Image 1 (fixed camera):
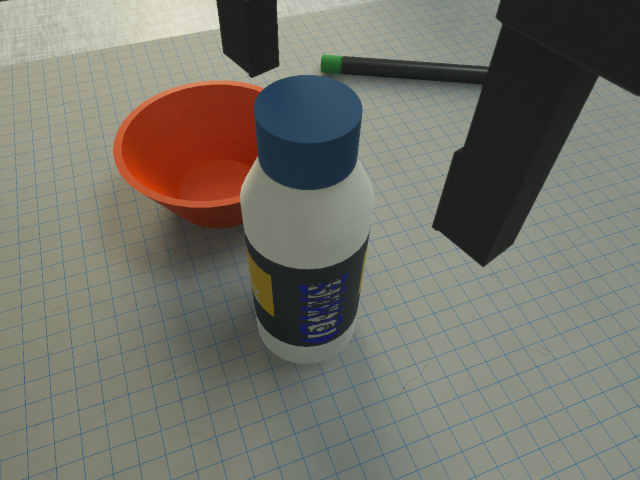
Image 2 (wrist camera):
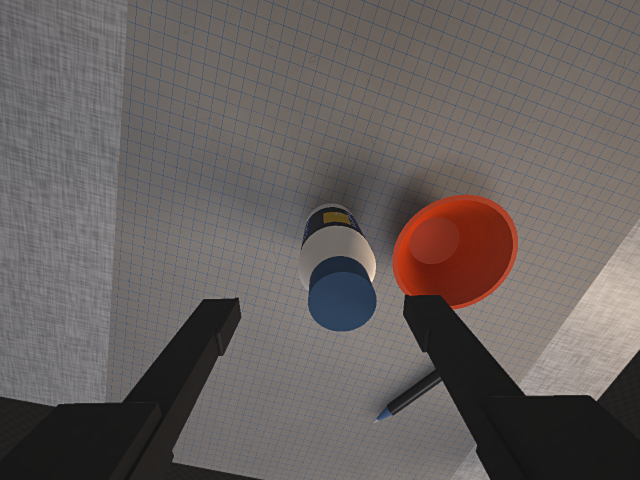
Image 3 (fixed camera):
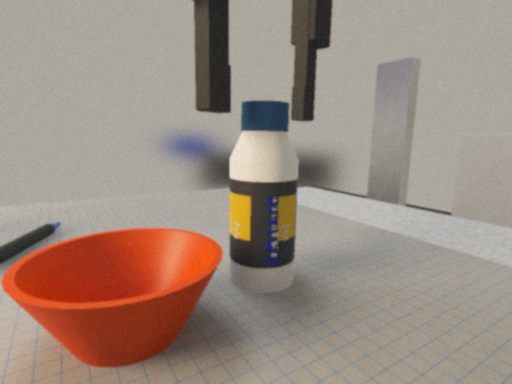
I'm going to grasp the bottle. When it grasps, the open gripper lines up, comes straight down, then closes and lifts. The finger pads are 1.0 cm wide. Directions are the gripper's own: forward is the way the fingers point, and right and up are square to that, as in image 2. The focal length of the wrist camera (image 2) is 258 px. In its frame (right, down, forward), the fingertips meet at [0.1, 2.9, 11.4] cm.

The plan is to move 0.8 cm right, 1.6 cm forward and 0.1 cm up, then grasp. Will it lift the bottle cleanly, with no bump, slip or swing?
Yes.
